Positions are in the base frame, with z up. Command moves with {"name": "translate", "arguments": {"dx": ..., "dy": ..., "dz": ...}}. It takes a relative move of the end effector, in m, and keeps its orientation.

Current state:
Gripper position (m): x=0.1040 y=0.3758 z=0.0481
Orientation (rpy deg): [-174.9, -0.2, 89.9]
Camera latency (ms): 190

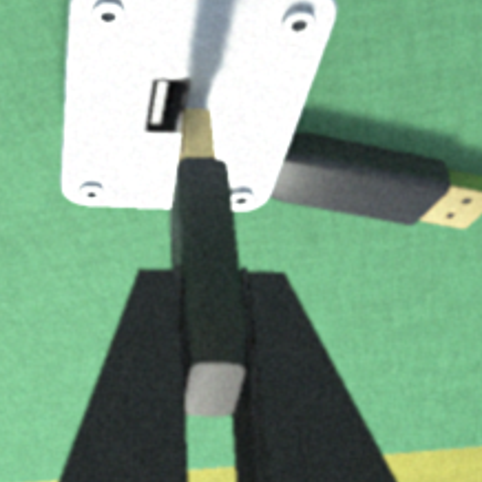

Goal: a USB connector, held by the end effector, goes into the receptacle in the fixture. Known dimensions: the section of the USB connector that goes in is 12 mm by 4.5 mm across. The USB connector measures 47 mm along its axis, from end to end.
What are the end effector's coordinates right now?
x=0.1040 y=0.3758 z=0.0481

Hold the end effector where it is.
{"name": "translate", "arguments": {"dx": 0.0000, "dy": 0.0000, "dz": 0.0000}}

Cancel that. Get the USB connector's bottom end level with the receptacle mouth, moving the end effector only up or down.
{"name": "translate", "arguments": {"dx": 0.0000, "dy": 0.0000, "dz": -0.0026}}
